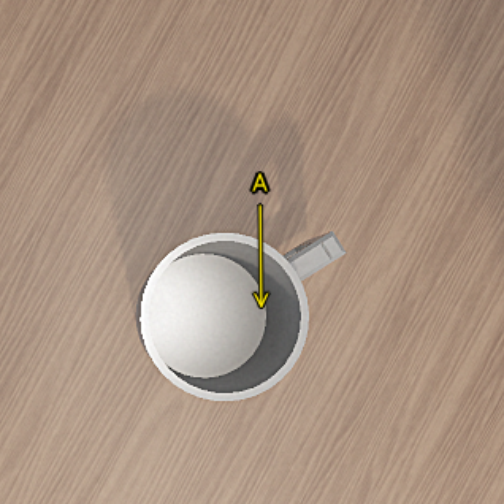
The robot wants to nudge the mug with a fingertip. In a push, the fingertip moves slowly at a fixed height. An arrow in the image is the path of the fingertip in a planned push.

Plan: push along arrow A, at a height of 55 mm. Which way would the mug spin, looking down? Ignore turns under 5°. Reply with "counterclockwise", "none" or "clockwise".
clockwise
